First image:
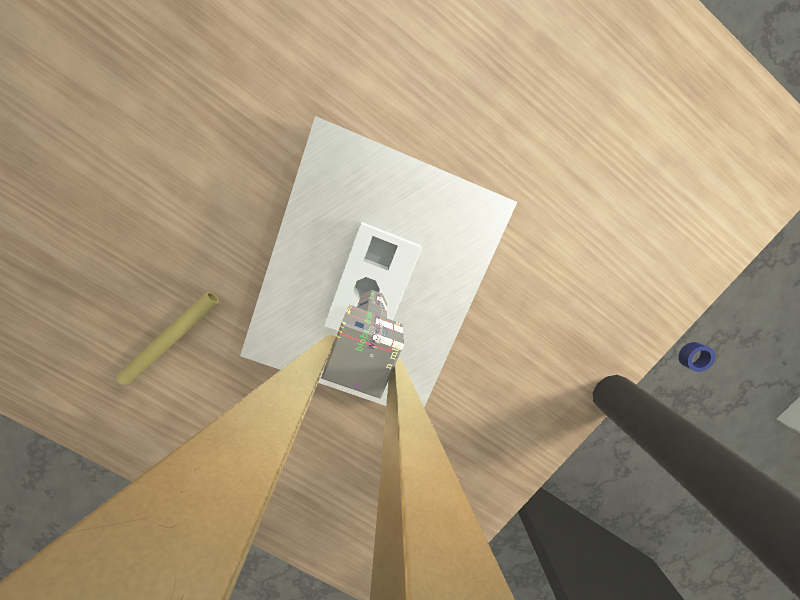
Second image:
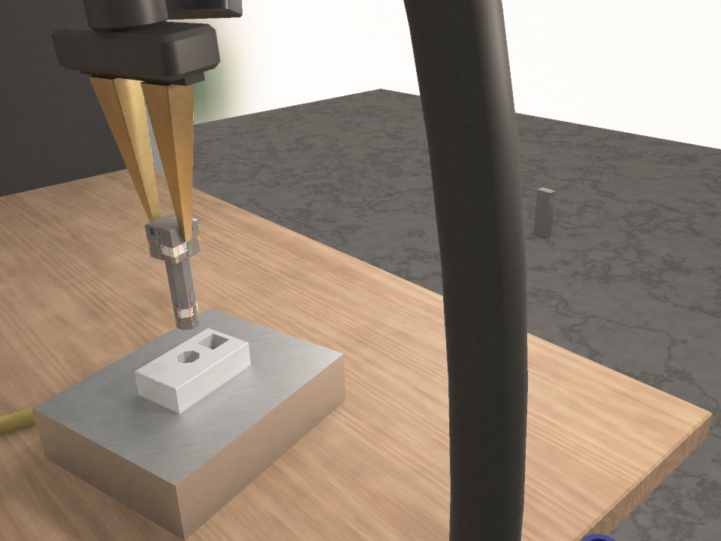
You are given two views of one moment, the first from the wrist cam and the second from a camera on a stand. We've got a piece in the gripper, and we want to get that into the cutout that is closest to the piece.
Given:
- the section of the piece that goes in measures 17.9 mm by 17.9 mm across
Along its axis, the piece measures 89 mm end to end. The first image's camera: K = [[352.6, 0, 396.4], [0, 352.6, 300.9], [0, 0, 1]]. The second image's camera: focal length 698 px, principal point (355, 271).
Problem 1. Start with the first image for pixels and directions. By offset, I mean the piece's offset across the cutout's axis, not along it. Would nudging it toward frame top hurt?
No
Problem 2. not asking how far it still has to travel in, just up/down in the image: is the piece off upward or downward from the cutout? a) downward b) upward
a
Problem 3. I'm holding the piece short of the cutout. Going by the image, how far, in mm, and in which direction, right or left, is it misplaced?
6 mm, right
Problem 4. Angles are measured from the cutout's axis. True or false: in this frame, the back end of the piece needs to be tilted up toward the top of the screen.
True
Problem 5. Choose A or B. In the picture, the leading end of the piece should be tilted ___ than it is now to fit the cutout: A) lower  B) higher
A
